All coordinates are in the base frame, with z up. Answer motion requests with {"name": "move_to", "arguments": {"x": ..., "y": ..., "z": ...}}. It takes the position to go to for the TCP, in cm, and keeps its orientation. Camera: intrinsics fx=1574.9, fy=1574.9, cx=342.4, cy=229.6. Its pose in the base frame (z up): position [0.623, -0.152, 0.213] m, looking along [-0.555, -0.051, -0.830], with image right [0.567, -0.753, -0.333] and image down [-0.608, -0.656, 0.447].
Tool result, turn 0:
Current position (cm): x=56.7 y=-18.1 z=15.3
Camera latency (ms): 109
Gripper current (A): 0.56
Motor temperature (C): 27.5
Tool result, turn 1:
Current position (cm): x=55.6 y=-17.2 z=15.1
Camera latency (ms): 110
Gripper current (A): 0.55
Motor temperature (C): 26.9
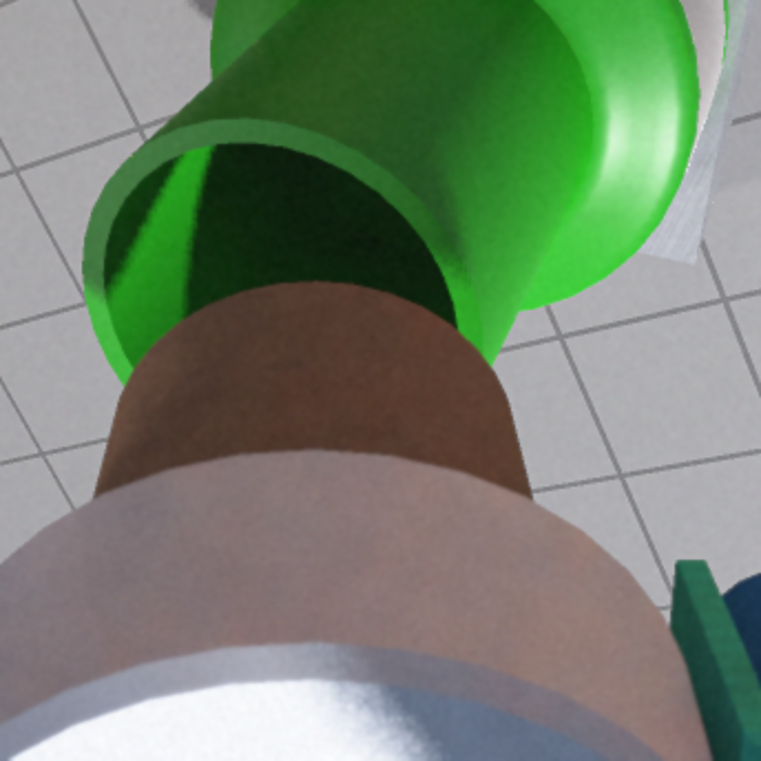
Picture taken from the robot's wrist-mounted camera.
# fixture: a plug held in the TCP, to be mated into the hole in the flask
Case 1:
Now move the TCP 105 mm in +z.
{"name": "move_to", "arguments": {"x": 55.6, "y": -17.2, "z": 25.6}}
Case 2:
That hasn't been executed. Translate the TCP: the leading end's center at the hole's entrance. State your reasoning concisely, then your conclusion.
Now at x=55.6 y=-17.2 z=15.1
Move by x=-0.5 y=0.7 z=-1.4
x: 55.6 - 0.5 = 55.1
y: -17.2 + 0.7 = -16.5
z: 15.1 - 1.4 = 13.7
Answer: {"name": "move_to", "arguments": {"x": 55.1, "y": -16.5, "z": 13.7}}
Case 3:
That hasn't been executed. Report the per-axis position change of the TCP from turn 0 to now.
x=-1.1 y=0.9 z=-0.2
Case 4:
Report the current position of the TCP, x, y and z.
x=55.6 y=-17.2 z=15.1
